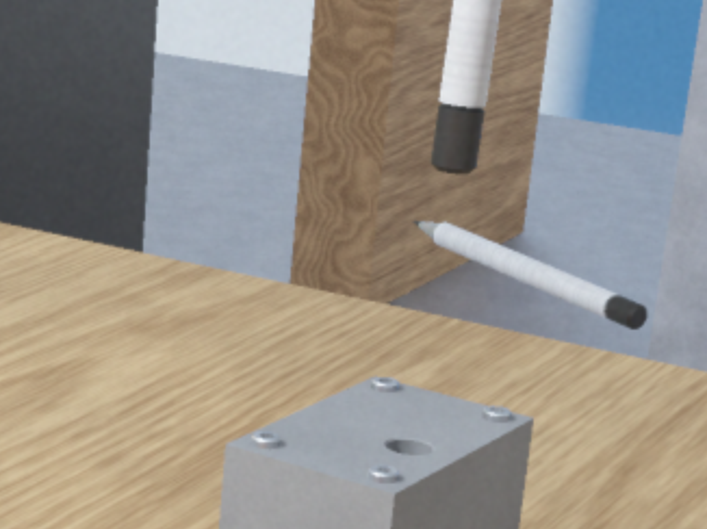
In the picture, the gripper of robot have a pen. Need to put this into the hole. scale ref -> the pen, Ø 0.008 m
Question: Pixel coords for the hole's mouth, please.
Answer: (409, 446)
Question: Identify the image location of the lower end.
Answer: (452, 170)
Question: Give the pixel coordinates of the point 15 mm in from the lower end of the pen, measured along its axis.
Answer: (465, 84)
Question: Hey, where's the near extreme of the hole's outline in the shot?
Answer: (408, 454)
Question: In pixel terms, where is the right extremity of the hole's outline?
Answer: (433, 448)
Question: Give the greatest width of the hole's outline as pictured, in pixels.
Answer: 47
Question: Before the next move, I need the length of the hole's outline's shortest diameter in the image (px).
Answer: 16
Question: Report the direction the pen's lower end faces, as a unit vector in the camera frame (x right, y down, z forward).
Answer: [-0.09, 0.94, 0.33]
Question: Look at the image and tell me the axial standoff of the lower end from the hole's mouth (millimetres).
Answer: 56
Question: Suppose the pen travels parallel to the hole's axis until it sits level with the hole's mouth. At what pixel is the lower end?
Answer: (418, 468)
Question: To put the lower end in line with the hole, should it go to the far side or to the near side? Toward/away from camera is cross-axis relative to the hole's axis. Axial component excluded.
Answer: far side
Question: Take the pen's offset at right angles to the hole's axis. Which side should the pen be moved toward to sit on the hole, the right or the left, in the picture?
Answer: left
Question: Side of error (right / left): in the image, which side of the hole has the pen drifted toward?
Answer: Right
